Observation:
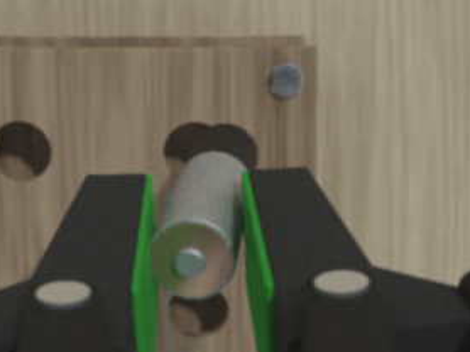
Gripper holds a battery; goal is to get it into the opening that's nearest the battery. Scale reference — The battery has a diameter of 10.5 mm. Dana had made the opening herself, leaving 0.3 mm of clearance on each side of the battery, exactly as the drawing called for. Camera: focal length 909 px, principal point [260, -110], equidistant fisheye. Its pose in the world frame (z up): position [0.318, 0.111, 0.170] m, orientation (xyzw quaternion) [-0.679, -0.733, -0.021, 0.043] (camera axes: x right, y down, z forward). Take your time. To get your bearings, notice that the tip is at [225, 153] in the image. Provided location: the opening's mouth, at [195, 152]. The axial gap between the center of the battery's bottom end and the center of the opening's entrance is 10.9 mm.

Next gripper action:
Tilt the battery's tail end 8° right, pivoting on its tip. Shift the battery 5 mm left and 3 mm down in the image. Then guide it straight in.

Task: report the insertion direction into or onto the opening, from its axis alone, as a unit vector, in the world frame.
[0.00, 0.00, -1.00]

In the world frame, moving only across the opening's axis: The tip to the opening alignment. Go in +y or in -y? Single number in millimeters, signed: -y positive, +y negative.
5

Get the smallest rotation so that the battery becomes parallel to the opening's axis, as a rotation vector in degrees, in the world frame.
[-8, -2, 0]

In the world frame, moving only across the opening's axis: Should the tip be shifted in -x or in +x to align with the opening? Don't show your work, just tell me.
+x

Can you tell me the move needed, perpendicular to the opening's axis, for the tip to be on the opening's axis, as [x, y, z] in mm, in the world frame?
[3.0, -4.5, 0.0]

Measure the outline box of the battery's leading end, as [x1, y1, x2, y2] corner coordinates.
[195, 124, 256, 182]

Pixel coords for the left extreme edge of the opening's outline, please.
[163, 152]

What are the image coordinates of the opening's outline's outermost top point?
[194, 121]

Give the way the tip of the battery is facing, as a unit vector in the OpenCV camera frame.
[0.06, 0.00, 1.00]

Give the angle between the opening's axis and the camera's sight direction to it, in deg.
15

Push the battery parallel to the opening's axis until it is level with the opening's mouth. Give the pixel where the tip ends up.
[222, 137]

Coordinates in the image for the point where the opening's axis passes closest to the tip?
[196, 169]
